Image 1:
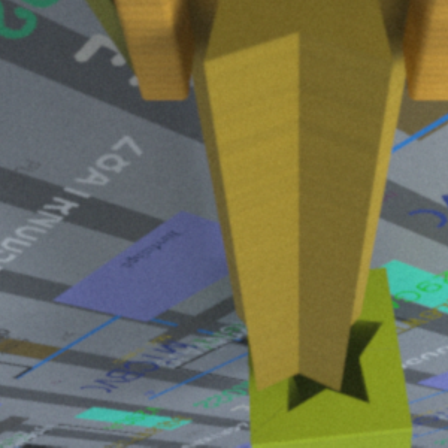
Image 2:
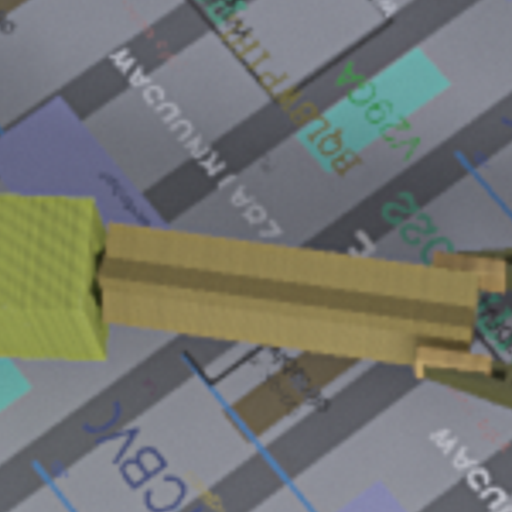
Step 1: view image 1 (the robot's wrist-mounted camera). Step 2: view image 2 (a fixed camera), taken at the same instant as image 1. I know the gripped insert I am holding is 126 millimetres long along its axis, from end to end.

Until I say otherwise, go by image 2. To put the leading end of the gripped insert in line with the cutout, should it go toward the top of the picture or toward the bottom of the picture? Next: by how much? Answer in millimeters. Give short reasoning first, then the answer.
Tip at (109, 270), cutout at (100, 281)
Gap along the axis ≈ 2.0 mm
Pushed straight in, it lands at (103, 270)
Its miss has a component of 11.1 px toward the top of the picture
Scale that way ≈ 3.02 px/mm
Offset = 11.1 / 3.02 = 3.7 mm
Answer: 3.7 mm down
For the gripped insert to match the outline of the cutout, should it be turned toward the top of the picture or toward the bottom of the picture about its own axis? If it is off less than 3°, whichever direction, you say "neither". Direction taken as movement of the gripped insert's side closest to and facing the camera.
Down
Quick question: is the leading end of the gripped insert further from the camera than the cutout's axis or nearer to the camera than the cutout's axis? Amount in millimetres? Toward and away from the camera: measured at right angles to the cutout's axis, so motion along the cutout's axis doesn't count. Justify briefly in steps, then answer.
Image 2: tip at (109, 270), cutout at (100, 281)
Image 1: tip at (298, 334), cutout at (322, 349)
Let g be the gap along the axis, d the offset away from image 2's camera, and s the offset downward in image 2
s ≈ -3.7 mm
In image 2 it looks 3.2 mm out along the axis: 0.98 g + 0.2 d = 3.2
In image 1 it looks 5.2 mm out along the axis: 0.31 g + 0.91 d + 0.27 s = 5.2
Solving: g = 2.0 mm, d = 6.1 mm
Answer: 6.1 mm further
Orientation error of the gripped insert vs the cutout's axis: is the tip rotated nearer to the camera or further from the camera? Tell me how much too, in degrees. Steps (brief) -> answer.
If it were straight, the gripped insert would be seen about 79° from end-on
It's seen about 76° from end-on
Its rear end leans 79 - 76 = 3° nearer to the camera, so its tip points further from the camera
Answer: 3° further
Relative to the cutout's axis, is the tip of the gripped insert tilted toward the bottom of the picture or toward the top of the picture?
Up
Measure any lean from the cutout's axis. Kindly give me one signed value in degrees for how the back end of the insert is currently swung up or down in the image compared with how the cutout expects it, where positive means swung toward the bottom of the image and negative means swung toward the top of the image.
+6°
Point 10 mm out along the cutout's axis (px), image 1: (319, 337)
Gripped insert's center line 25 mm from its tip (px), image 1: (298, 298)
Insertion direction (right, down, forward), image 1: [0.11, 0.62, 0.78]
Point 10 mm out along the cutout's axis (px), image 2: (129, 282)
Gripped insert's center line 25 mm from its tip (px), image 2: (181, 280)
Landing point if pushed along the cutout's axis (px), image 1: (299, 337)
